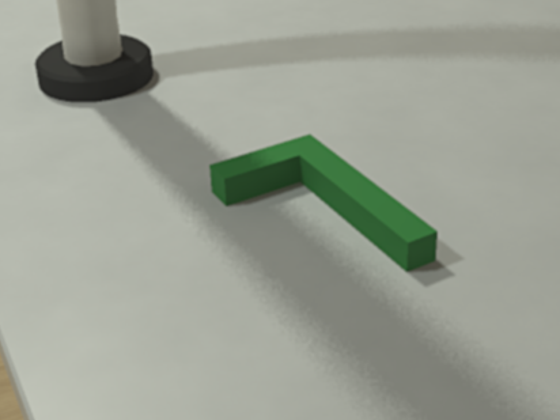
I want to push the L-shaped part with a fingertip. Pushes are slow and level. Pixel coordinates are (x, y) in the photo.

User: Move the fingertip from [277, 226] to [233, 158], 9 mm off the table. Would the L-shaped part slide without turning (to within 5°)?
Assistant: No.
